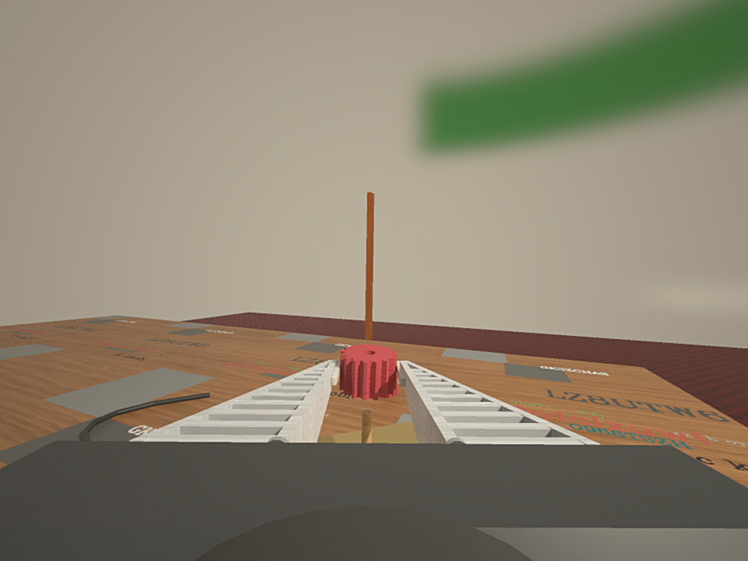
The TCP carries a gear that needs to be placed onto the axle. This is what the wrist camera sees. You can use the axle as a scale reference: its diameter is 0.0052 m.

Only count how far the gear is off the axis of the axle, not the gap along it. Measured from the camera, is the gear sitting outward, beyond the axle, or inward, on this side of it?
Inward
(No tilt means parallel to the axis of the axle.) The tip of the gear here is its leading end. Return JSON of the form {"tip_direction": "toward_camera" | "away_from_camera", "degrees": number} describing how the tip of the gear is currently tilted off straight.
{"tip_direction": "away_from_camera", "degrees": 5}
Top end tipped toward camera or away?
toward
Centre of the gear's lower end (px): [367, 386]
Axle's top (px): [366, 411]
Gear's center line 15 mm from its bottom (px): [368, 358]
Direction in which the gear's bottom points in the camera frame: [-0.04, 1.00, 0.09]
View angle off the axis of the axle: 66°
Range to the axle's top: 17.2 cm
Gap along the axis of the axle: 14.5 mm
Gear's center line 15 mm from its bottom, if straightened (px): [367, 358]
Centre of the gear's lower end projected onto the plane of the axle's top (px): [366, 414]
